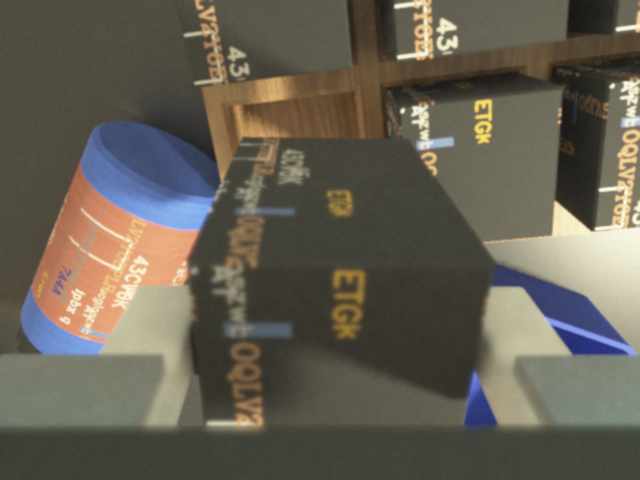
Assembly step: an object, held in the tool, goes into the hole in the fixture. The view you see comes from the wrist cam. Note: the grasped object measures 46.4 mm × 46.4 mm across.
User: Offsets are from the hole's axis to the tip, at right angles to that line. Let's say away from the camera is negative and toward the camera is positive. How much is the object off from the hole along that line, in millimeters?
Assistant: -0.9 mm

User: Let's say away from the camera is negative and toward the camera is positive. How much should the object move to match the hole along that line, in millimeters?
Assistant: +0.9 mm

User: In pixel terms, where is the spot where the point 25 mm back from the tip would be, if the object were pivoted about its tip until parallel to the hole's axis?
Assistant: [320, 248]

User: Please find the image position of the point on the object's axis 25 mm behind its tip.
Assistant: [326, 251]

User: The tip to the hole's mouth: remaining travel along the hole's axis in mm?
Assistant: 45.9 mm

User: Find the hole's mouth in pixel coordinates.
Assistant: [299, 162]

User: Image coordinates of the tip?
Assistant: [323, 213]

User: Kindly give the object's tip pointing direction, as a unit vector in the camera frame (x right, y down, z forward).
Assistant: [-0.02, -0.44, 0.90]

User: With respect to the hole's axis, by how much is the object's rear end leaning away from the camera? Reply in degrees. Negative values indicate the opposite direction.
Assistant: 1.2

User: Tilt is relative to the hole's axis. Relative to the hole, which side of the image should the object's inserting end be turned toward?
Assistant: Right

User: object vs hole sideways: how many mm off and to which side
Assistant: 11.4 mm, right

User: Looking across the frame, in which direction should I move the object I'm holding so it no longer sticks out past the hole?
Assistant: To the left.

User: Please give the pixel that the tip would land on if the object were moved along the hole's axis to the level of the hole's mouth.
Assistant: [328, 170]

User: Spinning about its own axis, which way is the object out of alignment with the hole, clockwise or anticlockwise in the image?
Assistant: It's out clockwise.
